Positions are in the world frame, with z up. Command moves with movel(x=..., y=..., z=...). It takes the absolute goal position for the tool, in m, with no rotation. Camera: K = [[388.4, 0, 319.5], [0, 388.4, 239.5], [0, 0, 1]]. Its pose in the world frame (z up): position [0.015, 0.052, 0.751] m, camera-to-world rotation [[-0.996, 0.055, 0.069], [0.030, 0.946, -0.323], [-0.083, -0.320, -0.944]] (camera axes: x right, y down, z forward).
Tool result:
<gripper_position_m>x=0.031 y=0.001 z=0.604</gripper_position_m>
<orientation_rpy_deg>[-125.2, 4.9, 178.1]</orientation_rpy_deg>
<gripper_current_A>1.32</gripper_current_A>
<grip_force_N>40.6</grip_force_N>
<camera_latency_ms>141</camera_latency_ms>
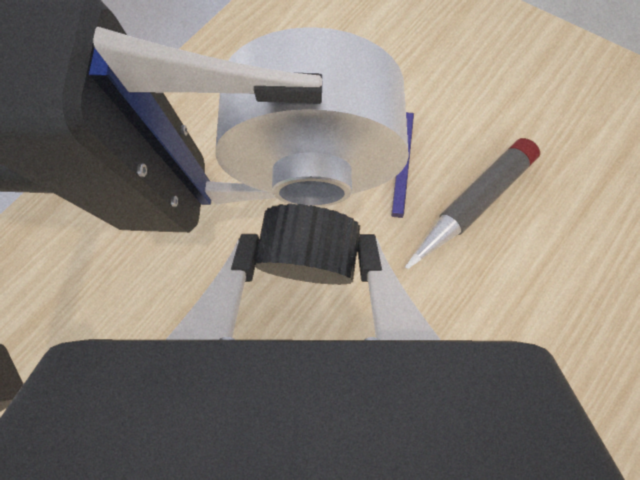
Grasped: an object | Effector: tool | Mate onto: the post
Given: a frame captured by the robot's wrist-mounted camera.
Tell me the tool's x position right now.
0.031
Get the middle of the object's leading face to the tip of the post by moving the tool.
movel(x=0.031, y=-0.013, z=0.600)
